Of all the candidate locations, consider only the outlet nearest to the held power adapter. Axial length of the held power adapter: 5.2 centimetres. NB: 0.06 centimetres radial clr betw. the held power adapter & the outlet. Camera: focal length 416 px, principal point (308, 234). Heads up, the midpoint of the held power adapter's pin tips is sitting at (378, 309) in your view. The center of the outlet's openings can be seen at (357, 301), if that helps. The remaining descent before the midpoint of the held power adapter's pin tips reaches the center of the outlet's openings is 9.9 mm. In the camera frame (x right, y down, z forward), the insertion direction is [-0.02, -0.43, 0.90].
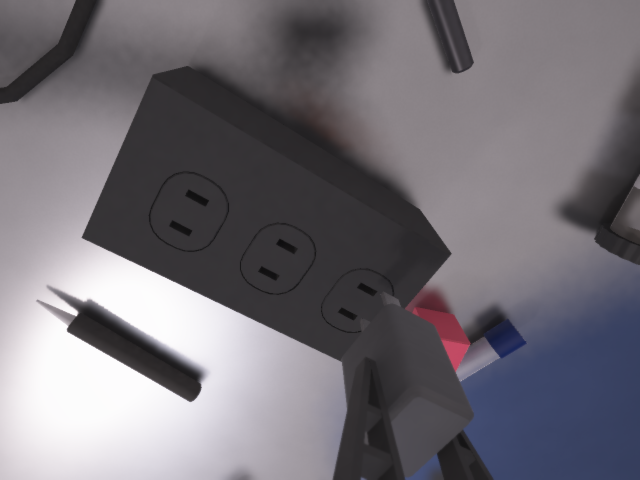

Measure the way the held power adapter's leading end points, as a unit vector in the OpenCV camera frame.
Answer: [0.00, -0.43, 0.90]
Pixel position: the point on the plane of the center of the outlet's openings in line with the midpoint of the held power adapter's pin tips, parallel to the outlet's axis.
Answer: (373, 293)
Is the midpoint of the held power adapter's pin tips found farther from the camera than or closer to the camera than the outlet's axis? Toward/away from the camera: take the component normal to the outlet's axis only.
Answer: closer
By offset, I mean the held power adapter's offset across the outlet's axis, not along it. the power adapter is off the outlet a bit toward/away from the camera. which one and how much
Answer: toward, 1.9 mm
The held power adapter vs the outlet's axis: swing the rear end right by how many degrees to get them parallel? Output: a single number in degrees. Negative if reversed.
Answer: 1
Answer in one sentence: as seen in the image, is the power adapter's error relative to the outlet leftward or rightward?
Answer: Its error is rightward.
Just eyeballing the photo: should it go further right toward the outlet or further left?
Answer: It should go further left.
